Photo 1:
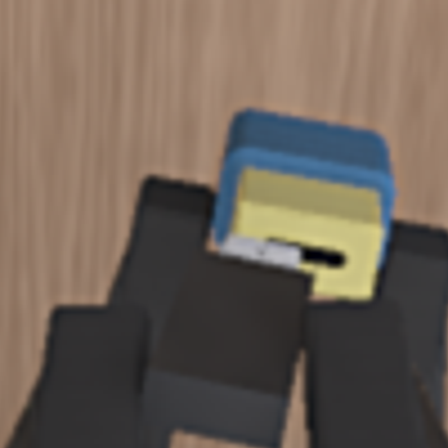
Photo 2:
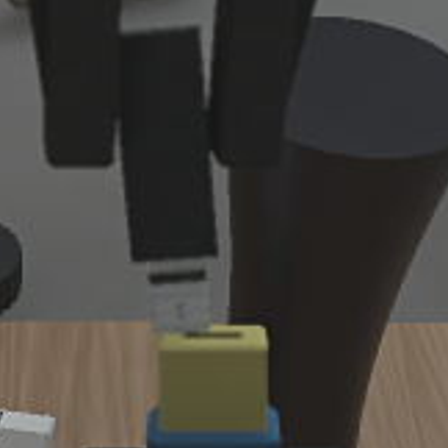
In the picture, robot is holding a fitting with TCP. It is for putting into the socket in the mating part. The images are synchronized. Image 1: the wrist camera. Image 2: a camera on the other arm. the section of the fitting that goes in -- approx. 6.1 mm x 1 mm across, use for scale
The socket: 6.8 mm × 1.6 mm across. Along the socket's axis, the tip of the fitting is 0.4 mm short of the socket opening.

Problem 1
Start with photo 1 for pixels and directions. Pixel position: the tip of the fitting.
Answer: (262, 245)
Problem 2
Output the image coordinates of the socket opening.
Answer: (304, 253)
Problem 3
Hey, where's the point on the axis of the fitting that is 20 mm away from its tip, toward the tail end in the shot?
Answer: (235, 338)
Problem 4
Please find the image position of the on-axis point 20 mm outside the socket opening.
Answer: (306, 350)
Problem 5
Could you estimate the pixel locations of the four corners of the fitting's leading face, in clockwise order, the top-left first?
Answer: (226, 232), (301, 247), (299, 259), (224, 243)
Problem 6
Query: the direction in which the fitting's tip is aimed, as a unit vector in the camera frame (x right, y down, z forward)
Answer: [0.11, -0.17, 0.98]
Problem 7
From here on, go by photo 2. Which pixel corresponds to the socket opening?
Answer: (212, 335)
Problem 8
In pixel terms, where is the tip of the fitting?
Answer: (182, 331)
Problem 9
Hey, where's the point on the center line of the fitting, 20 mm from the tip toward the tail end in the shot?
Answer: (165, 151)
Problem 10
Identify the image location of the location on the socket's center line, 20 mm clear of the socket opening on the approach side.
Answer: (212, 154)
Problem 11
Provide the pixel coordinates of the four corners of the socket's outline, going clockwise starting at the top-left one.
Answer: (182, 332), (243, 332), (243, 338), (182, 338)
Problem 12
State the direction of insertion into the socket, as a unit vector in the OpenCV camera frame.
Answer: [0.00, 0.97, 0.26]
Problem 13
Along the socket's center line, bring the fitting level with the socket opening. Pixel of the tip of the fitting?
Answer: (182, 334)
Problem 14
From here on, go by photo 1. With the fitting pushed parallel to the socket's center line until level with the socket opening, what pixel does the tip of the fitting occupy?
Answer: (262, 244)
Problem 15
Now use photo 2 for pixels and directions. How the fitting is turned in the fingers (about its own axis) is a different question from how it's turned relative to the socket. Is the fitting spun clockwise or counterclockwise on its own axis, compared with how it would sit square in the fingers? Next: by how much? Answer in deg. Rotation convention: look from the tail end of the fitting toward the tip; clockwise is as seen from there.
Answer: 11° clockwise
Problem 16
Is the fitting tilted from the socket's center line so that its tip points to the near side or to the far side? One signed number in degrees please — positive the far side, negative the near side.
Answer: 0
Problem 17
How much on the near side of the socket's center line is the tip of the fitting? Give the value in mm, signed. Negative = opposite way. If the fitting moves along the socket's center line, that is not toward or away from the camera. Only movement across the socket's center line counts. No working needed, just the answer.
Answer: 0
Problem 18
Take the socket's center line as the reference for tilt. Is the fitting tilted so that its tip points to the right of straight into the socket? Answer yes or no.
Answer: yes
